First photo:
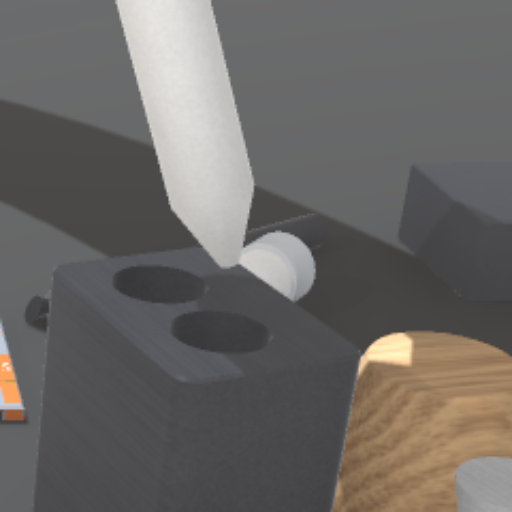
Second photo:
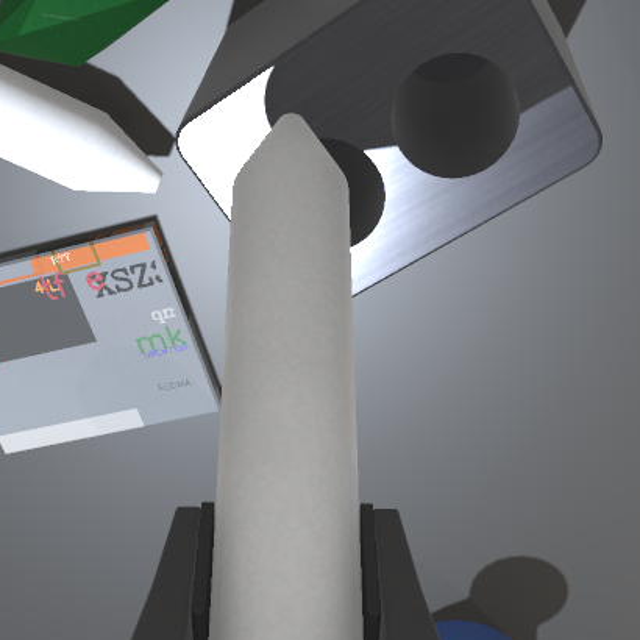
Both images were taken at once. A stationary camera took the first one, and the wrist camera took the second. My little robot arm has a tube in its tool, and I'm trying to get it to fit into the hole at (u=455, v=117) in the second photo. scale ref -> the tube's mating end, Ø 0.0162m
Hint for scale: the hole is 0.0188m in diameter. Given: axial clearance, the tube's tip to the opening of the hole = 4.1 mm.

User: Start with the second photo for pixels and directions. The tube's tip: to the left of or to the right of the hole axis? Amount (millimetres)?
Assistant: left, 23.9 mm
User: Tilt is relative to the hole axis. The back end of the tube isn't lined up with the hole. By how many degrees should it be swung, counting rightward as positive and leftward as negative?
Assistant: -5.2°
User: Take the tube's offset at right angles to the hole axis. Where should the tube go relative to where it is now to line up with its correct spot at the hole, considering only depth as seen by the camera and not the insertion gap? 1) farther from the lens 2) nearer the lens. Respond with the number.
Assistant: 2
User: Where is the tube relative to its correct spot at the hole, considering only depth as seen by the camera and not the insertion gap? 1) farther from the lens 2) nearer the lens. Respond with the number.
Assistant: 1
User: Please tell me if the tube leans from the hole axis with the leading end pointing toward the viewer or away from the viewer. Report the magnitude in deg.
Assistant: toward, 19.7°
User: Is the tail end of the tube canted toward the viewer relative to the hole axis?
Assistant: no
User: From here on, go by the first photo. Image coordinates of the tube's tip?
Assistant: (229, 263)
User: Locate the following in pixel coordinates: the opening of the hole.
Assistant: (220, 331)
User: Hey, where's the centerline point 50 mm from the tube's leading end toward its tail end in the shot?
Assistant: (167, 18)
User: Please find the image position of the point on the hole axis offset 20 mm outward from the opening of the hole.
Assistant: (234, 229)
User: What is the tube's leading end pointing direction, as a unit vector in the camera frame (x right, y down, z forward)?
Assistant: [0.31, 0.82, 0.48]
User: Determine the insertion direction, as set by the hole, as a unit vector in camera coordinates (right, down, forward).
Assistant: [-0.04, 0.86, 0.50]
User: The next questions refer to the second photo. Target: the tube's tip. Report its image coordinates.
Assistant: (291, 124)
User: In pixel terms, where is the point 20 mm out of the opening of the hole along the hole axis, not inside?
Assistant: (459, 168)
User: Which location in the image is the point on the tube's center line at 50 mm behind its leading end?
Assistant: (288, 394)
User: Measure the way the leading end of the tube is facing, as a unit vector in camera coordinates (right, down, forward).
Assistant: [0.01, -0.82, 0.57]
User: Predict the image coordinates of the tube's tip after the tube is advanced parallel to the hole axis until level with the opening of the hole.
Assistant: (293, 115)
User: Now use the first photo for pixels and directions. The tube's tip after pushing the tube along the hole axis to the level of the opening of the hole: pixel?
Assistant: (226, 282)
